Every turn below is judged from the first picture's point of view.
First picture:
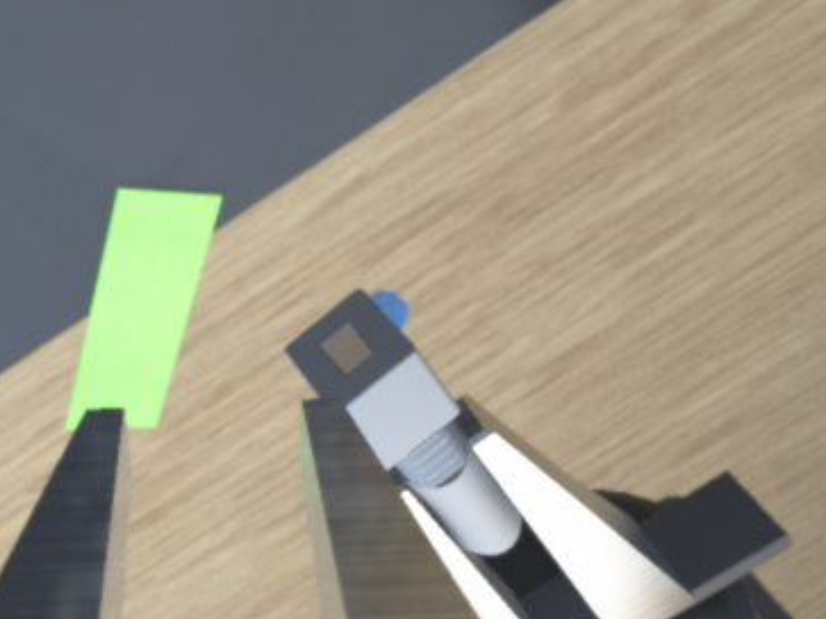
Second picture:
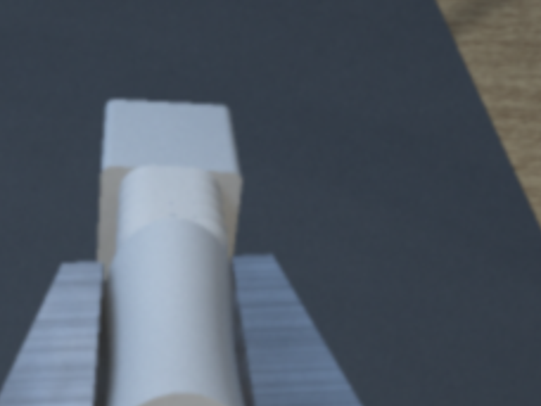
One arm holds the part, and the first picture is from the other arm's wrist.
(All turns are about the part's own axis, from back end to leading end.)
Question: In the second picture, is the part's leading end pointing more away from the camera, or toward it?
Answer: away
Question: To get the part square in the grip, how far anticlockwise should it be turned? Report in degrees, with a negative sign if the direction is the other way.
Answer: -6
